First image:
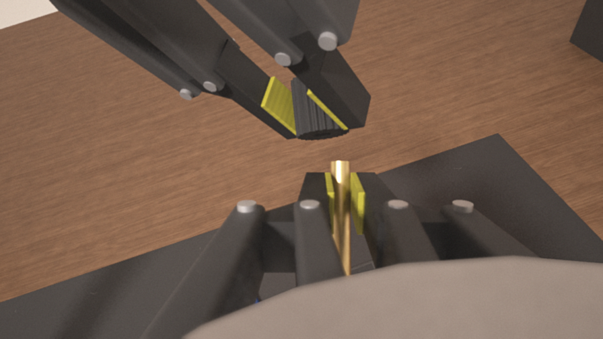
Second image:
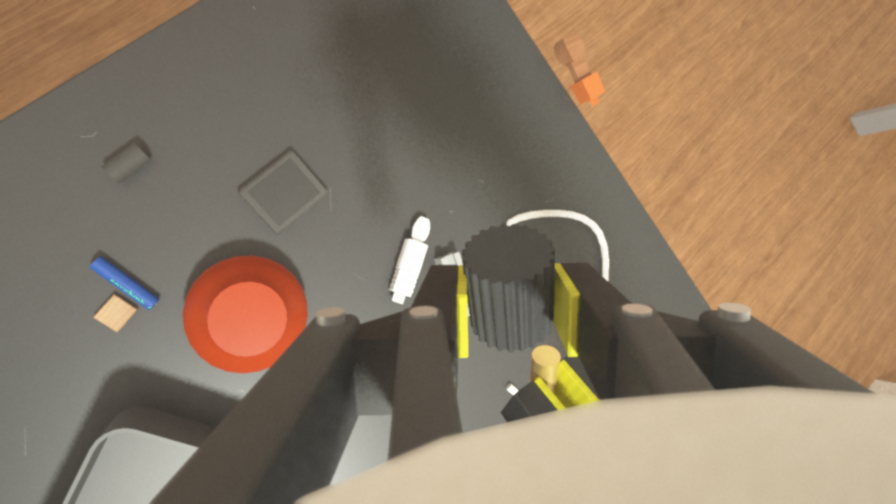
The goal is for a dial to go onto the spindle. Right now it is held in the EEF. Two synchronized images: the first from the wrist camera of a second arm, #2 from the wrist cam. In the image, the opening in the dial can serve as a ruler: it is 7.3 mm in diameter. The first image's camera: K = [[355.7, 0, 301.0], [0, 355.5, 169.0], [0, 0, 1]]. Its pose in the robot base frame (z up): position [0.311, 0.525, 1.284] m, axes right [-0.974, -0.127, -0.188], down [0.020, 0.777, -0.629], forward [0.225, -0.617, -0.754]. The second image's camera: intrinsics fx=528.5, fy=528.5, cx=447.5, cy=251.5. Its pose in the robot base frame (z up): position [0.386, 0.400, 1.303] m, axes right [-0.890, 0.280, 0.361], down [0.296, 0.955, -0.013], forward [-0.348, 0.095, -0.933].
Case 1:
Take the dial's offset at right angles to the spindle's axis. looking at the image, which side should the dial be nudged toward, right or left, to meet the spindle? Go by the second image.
right
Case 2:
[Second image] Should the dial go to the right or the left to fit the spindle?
It should go to the right.
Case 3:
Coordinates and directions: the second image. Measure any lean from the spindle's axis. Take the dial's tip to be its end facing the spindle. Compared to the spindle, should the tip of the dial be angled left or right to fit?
Left.
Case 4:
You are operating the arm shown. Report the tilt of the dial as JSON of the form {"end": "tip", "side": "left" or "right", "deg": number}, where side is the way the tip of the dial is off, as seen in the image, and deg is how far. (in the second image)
{"end": "tip", "side": "right", "deg": 4}
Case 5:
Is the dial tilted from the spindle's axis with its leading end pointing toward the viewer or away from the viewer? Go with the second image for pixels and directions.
away
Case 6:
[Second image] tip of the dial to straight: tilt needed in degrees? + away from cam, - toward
-4°
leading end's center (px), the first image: (322, 134)
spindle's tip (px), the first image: (340, 162)
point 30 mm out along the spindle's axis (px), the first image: (339, 79)
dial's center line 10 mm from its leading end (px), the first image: (319, 108)
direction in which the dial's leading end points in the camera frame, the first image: [0.11, 0.99, -0.10]
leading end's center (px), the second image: (511, 319)
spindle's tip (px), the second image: (546, 355)
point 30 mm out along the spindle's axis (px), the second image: (557, 260)
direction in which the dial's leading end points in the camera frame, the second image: [0.12, 0.76, 0.64]
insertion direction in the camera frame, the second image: [0.03, 0.80, 0.60]
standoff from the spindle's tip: 11 mm
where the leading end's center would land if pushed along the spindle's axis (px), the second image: (510, 351)
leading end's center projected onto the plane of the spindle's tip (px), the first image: (323, 164)
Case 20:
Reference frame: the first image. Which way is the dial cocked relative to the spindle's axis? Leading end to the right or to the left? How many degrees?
6° right
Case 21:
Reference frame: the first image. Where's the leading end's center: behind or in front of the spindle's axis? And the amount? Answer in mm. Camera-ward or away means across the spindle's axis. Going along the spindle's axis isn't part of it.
7 mm behind
